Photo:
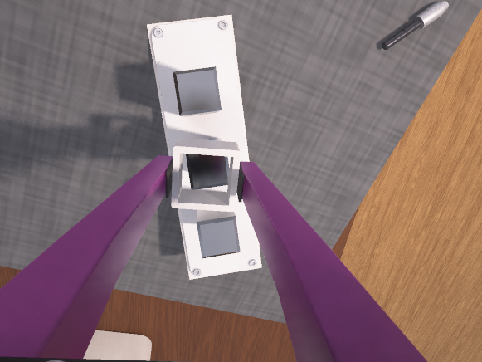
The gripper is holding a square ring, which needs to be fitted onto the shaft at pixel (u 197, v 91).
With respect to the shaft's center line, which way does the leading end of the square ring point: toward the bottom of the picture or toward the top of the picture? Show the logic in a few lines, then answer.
Leading end at (205, 168)
10 mm back along its center line: (205, 174)
If it were straight, that would be at (206, 171)
The difference has a component of 2.9 px toward the bottom of the picture
At about 1.91 px/mm, that's 2.9 / 1.91 = 1.5 mm
Its tail end leans asin(1.5 / 10) = 9° that way, so its leading end points toward the top of the picture
=> Up

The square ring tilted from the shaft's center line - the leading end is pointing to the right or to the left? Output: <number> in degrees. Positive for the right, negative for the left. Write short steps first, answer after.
Leading end at (205, 168)
10 mm back along its center line: (205, 174)
If it were straight, that would be at (206, 171)
The difference has a component of 0.8 px to the left
At about 1.94 px/mm, that's 0.8 / 1.94 = 0.4 mm
Its tail end leans asin(0.4 / 10) = 2° that way, so its leading end points to the right
=> 2

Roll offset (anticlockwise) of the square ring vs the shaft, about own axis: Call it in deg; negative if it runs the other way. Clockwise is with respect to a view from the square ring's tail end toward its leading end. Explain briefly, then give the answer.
Across its leading end, its midline runs from (176, 166) to (235, 170)
Matched to the shaft, that would run from (176, 172) to (235, 164)
So it's rolled about 12° clockwise
=> -12

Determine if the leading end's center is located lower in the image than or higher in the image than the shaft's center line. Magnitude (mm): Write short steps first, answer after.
Leading end at (205, 168), shaft at (197, 91)
Gap along the axis ≈ 5.2 mm
Pushed straight on, it lands at (205, 167)
Its miss has a component of 76.1 px toward the bottom of the picture
Scale that way ≈ 1.83 px/mm
Offset = 76.1 / 1.83 = 41.6 mm
=> Lower, 41.6 mm
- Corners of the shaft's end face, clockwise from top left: (176, 74), (213, 69), (218, 107), (182, 112)
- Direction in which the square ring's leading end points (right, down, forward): [-0.04, -0.32, 0.95]
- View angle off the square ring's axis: 18°
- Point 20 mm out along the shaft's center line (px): (197, 87)
